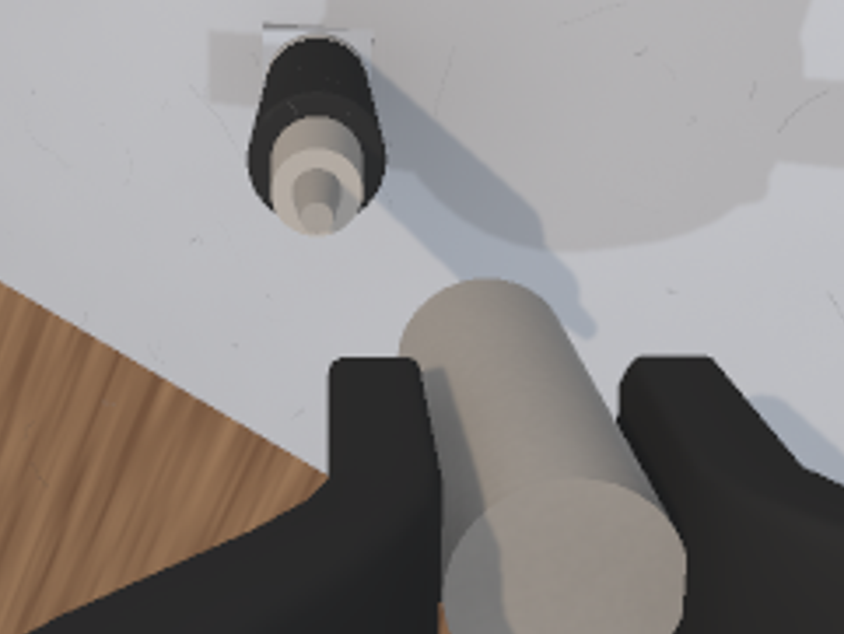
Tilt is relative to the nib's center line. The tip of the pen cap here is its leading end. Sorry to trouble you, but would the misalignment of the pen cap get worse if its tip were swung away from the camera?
No
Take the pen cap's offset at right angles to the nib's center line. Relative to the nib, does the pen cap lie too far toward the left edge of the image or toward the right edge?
It lies too far toward the right edge.
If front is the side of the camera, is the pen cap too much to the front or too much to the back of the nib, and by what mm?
Too much to the back, 9.2 mm.
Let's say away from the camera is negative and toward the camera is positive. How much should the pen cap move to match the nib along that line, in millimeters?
+9.2 mm
